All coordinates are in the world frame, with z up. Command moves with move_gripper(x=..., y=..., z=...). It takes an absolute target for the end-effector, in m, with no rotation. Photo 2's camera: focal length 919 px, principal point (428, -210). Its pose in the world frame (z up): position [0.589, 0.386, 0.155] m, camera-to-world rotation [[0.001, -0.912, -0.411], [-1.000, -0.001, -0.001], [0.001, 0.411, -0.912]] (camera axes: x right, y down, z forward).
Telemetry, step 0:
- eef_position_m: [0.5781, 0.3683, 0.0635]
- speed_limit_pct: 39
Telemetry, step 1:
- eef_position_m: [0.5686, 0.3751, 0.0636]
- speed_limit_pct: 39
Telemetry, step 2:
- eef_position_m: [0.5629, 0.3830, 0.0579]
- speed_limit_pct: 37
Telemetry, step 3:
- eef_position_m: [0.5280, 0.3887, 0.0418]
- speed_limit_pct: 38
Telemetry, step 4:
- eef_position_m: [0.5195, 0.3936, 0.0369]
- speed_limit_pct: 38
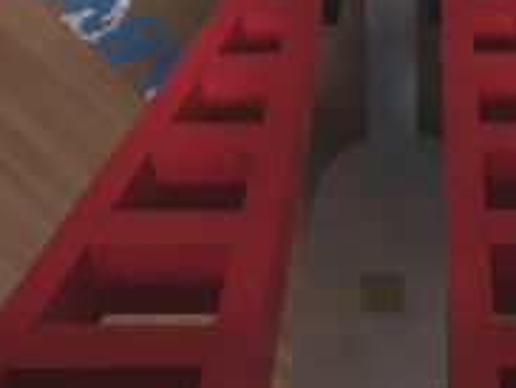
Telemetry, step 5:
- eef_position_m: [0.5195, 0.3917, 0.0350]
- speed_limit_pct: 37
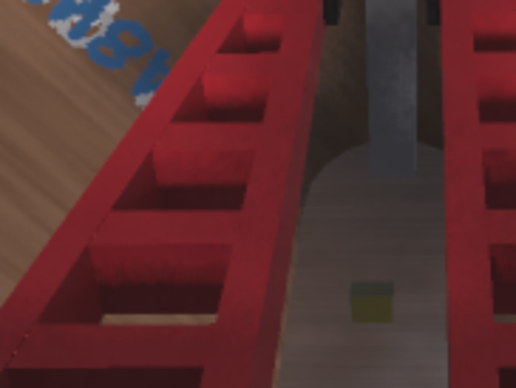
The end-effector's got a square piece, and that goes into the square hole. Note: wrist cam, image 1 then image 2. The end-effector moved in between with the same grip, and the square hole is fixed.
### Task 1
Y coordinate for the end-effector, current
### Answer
0.3917
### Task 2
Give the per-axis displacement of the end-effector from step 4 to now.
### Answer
[0.0000, -0.0019, -0.0019]
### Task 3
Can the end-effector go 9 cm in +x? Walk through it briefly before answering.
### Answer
Now at [0.5195, 0.3917, 0.0350]
Move by [0.0900, 0.0000, 0.0000]
x: 0.5195 + 0.0900 = 0.6095
y: 0.3917 + 0.0000 = 0.3917
z: 0.0350 + 0.0000 = 0.0350
Answer: move_gripper(x=0.6095, y=0.3917, z=0.0350)
